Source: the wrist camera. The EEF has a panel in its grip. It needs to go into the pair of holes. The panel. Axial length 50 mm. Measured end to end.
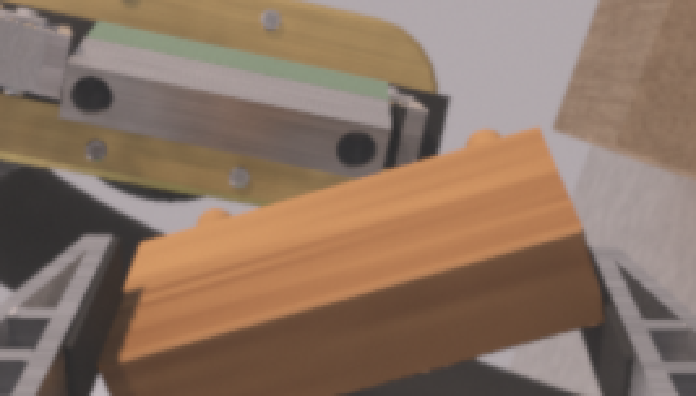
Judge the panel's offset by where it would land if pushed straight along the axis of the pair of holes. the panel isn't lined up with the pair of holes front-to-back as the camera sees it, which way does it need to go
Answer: forward, toward the camera
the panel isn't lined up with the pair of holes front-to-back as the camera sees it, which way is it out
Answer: back, away from the camera
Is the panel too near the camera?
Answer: No
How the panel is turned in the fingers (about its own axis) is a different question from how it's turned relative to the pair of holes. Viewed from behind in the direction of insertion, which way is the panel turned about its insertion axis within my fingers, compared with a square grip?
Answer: Anticlockwise
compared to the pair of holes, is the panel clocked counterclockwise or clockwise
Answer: counterclockwise
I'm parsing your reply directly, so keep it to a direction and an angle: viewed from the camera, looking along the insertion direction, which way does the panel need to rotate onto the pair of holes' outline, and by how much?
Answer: clockwise 29.4°
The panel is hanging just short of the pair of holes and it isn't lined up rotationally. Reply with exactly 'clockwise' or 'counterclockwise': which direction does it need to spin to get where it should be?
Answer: clockwise
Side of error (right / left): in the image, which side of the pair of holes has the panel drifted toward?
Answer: Right
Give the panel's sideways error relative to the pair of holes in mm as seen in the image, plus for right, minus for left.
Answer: +20.2 mm
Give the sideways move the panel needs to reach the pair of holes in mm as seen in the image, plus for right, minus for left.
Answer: -20.2 mm
